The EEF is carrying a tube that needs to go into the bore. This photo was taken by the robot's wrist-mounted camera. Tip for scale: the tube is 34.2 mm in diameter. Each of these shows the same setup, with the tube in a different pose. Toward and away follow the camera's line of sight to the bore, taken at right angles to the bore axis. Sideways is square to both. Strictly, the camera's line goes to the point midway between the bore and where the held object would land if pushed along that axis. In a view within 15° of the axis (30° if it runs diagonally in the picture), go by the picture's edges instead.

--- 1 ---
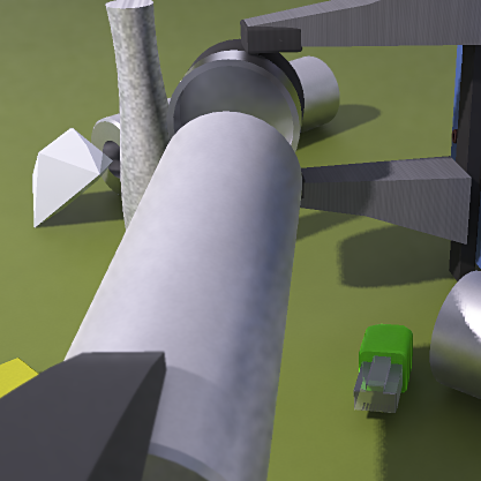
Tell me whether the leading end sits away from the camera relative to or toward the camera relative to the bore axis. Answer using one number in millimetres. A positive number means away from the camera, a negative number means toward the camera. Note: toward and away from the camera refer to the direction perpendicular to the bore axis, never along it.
-3
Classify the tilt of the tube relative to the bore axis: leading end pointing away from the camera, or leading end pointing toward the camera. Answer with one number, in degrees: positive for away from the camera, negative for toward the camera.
-3
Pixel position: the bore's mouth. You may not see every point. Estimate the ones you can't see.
(233, 126)
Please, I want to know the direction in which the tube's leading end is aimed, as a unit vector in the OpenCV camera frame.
[-0.01, -0.54, 0.84]

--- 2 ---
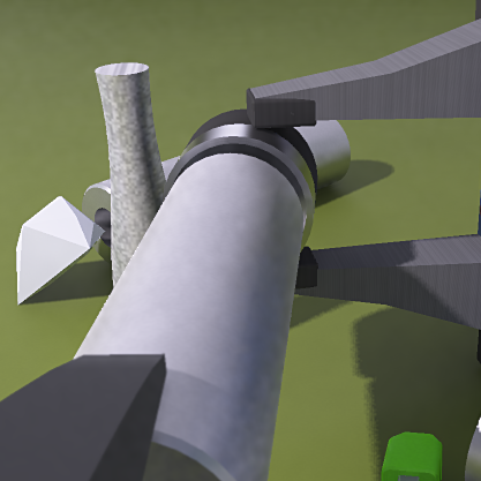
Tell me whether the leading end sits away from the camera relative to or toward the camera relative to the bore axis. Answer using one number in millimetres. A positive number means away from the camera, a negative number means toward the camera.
0
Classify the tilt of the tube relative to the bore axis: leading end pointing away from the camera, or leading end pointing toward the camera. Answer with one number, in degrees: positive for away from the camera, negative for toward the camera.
0
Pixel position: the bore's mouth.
(238, 210)
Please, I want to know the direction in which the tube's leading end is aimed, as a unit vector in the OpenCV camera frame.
[-0.02, -0.46, 0.89]

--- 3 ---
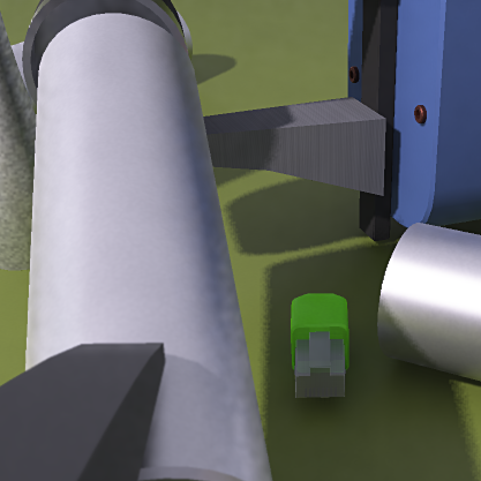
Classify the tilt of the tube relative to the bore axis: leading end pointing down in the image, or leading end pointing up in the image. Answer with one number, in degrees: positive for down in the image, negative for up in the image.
-14
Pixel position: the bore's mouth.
(108, 69)
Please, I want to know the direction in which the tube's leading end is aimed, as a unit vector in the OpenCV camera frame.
[-0.22, -0.69, 0.68]

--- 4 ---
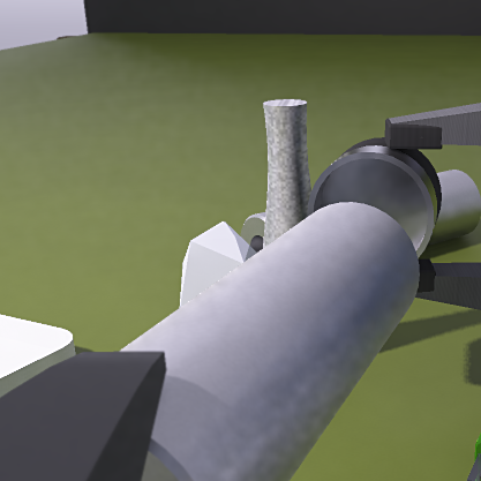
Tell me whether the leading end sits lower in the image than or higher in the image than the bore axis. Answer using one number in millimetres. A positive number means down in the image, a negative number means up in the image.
2
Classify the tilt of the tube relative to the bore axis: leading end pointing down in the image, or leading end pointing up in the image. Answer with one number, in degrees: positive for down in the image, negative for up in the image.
0
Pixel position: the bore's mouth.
(370, 216)
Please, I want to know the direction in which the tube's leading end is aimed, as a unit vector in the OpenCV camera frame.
[0.26, -0.35, 0.90]

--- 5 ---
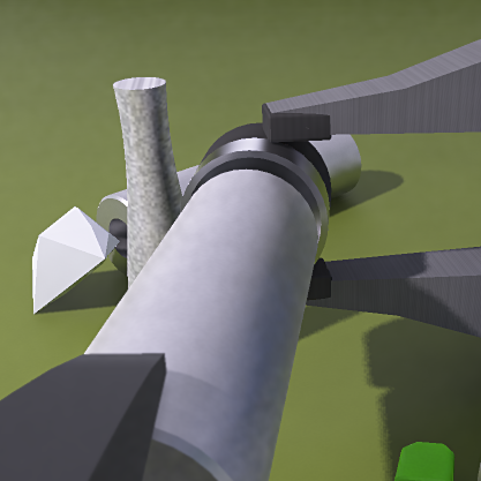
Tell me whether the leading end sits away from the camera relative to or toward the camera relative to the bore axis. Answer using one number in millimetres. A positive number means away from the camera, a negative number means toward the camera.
0
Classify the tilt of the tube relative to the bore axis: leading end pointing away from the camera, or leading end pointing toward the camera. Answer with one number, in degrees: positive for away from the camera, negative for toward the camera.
1
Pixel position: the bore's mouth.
(254, 223)
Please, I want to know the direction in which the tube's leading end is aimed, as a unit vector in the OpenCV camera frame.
[0.02, -0.42, 0.91]

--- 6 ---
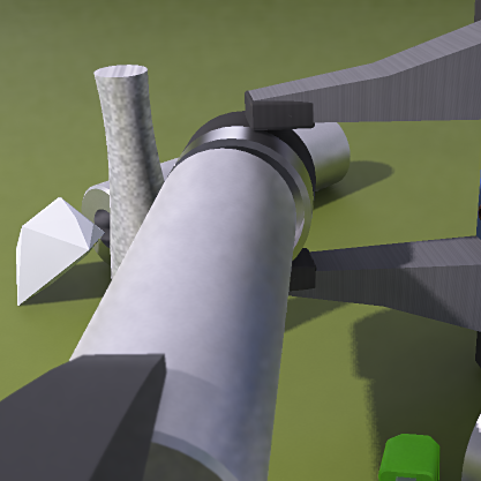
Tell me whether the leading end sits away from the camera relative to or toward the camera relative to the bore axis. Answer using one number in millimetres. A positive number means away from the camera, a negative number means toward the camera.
-1
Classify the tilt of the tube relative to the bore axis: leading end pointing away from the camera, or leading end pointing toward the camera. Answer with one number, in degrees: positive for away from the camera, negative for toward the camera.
0
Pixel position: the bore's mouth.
(236, 212)
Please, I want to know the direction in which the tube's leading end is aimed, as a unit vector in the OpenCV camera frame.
[-0.03, -0.47, 0.88]

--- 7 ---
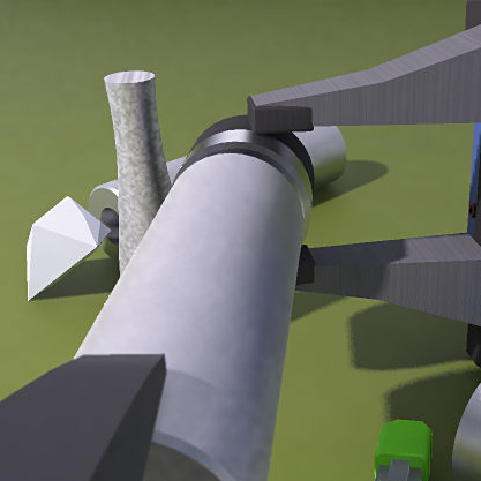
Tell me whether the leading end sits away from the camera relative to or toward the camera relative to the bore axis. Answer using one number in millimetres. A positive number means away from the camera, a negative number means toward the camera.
-5
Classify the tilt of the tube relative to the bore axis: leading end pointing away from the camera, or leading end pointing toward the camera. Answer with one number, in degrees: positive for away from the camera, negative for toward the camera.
0
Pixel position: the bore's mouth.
(239, 211)
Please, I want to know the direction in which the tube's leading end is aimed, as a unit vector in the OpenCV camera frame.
[-0.02, -0.46, 0.89]

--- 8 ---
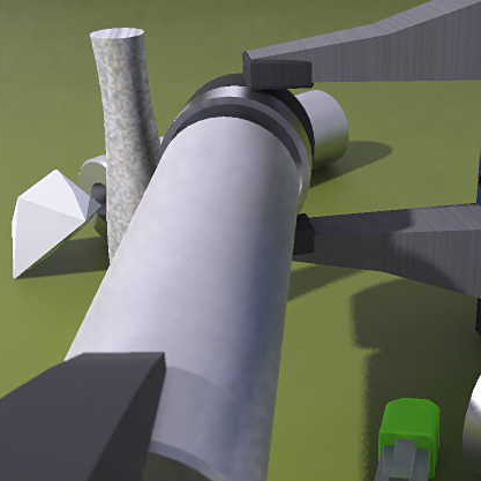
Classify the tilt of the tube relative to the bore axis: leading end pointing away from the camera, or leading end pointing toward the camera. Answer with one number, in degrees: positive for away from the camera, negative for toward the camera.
-4
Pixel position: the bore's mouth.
(234, 173)
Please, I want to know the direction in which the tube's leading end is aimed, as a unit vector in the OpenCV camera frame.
[-0.02, -0.53, 0.85]
